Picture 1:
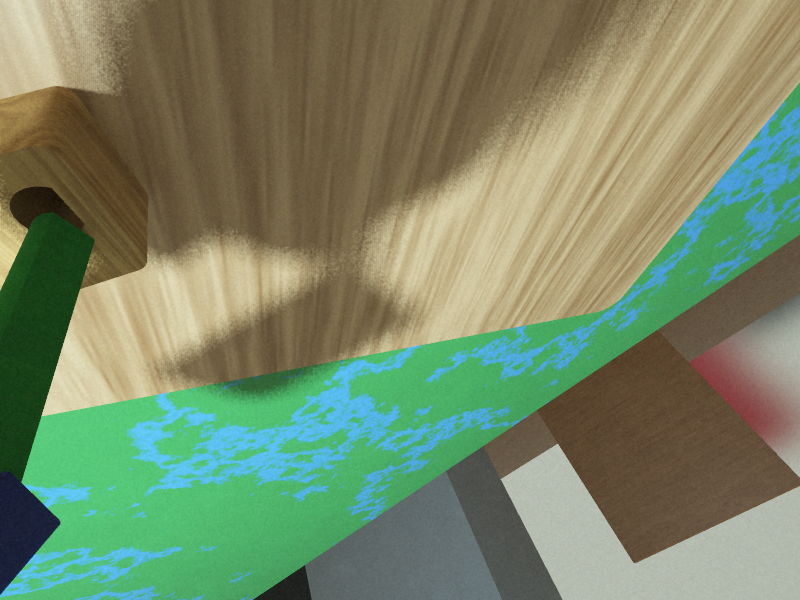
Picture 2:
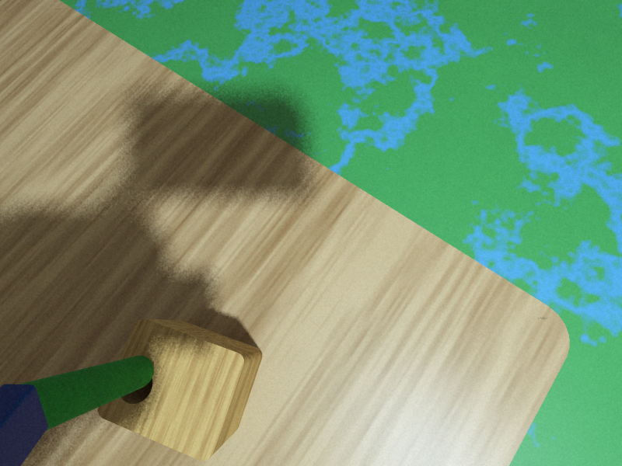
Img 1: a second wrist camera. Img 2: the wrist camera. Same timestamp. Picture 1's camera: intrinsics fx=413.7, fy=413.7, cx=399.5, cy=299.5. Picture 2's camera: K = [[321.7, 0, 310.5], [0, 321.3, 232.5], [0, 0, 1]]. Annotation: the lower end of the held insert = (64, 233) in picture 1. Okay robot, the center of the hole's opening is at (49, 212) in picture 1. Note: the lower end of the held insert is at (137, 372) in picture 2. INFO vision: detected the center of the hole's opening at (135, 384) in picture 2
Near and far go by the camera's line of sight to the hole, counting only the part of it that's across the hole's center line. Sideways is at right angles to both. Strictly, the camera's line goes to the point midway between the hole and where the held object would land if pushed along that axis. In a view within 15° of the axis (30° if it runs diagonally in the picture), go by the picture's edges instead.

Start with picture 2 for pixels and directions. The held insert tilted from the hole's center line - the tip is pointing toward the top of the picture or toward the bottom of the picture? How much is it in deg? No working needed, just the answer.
3° up
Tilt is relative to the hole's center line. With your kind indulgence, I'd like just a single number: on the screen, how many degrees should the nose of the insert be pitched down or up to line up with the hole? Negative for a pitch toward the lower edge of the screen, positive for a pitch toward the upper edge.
-3°
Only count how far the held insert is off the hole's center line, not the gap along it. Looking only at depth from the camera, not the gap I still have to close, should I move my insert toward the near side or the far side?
Toward the far side.
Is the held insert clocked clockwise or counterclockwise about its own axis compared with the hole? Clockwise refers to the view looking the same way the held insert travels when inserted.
counterclockwise
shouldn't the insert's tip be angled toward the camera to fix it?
yes
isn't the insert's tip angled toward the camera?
no
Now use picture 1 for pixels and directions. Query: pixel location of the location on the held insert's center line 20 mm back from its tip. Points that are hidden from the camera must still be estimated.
(37, 302)
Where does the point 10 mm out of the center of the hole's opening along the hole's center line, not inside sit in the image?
(41, 242)
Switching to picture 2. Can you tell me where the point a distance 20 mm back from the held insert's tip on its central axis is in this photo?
(102, 383)
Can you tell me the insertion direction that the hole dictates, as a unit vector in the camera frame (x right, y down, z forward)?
[0.08, 0.28, 0.96]
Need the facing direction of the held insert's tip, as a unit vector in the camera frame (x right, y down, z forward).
[-0.02, 0.25, 0.97]
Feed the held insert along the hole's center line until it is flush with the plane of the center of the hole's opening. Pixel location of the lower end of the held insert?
(140, 371)
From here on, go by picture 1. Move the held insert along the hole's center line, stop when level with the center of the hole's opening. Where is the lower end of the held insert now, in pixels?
(65, 228)
